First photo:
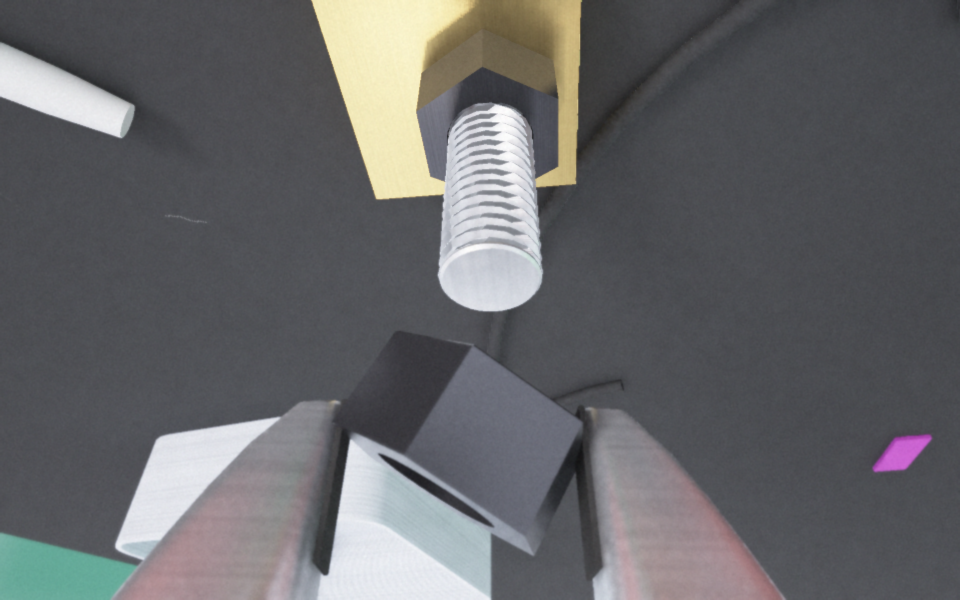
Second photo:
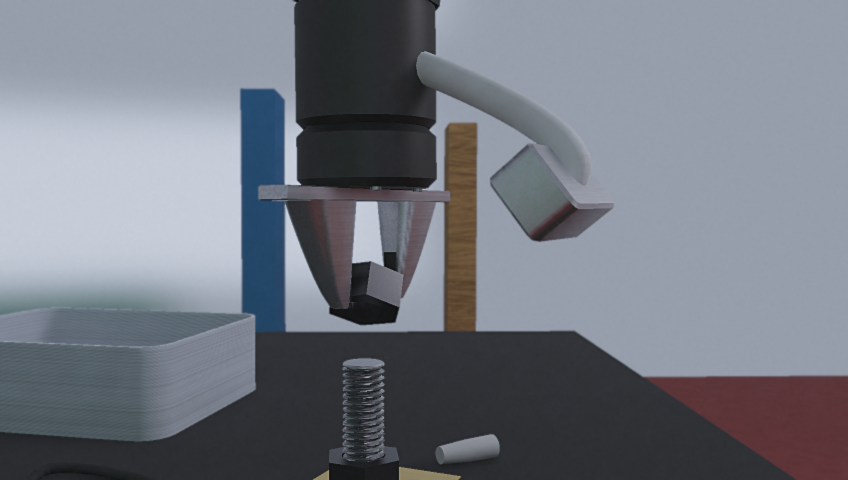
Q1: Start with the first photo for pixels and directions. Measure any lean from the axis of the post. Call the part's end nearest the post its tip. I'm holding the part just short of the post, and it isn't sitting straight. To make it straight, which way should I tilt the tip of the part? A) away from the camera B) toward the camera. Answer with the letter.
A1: A
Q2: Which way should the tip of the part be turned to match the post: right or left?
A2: Left
